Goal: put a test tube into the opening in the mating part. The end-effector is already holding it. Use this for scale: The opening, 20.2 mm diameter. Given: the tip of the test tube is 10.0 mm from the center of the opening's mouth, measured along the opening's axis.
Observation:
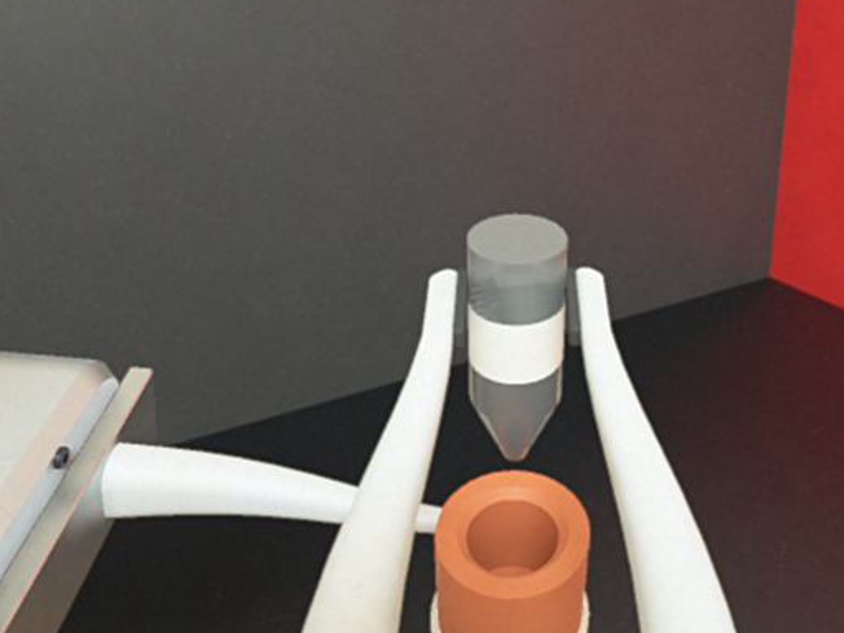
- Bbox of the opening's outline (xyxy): [466, 493, 559, 570]
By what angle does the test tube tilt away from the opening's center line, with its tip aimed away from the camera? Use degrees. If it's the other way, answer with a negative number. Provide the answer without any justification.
-1
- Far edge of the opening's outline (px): [514, 493]
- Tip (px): [514, 452]
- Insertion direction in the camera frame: [-0.06, 0.87, 0.48]
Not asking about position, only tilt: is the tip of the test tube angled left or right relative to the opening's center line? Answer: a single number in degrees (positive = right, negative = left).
1
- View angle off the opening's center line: 40 degrees
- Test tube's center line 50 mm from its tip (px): [517, 261]
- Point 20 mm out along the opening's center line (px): [515, 462]
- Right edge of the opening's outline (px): [559, 530]
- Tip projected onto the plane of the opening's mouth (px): [513, 484]
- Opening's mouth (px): [512, 529]
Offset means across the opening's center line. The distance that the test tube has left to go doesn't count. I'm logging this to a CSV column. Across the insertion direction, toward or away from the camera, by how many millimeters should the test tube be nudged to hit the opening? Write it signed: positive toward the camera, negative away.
12.6
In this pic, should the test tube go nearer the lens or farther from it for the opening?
Nearer
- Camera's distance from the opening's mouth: 19.3 cm
